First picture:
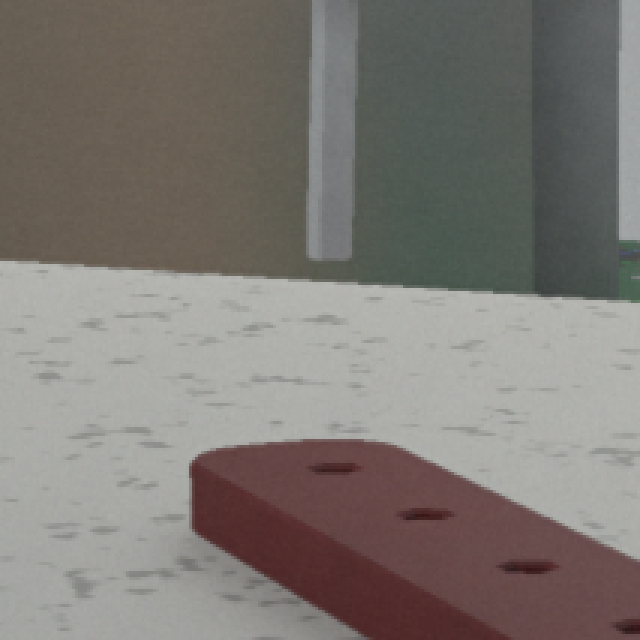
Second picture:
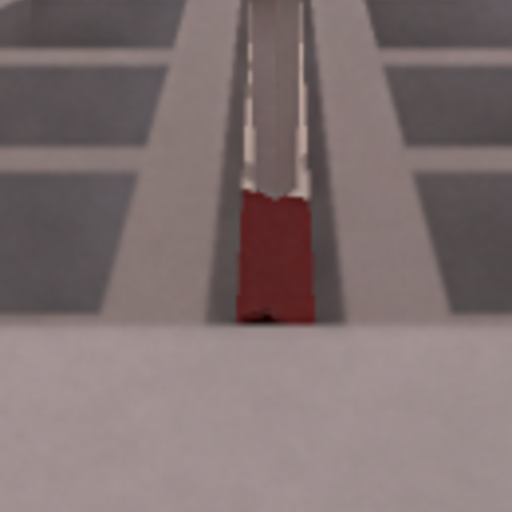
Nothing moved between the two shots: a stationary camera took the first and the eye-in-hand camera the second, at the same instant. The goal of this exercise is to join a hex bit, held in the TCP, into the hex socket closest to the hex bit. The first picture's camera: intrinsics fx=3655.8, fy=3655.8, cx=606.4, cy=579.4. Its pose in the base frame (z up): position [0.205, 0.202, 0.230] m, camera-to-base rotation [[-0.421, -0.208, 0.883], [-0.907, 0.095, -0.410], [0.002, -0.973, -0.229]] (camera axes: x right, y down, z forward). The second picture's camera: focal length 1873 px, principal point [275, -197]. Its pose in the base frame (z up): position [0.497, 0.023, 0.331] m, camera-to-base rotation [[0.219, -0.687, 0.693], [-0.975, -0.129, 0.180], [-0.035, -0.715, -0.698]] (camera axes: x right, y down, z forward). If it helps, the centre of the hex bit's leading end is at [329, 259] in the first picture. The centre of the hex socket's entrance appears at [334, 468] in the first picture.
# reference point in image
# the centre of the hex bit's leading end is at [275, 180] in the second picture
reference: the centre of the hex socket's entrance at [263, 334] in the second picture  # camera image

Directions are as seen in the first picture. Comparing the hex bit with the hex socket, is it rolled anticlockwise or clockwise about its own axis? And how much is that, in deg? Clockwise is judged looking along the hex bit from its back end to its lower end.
12.6 degrees anticlockwise

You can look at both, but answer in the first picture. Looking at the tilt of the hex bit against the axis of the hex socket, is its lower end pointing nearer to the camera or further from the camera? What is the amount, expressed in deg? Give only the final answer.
0.2 degrees nearer

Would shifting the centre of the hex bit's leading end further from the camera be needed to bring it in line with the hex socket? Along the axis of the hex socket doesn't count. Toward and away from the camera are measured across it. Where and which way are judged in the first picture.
no
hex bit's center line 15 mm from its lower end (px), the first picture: [332, 130]
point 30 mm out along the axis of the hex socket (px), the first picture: [330, 212]
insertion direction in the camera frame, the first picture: [0.00, 0.97, 0.23]
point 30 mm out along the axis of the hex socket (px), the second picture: [251, 178]
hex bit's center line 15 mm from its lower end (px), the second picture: [275, 93]
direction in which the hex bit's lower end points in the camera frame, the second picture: [0.00, 0.70, 0.71]
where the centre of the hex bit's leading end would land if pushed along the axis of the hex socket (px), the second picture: [283, 303]
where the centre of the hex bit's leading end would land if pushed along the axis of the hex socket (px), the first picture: [332, 460]
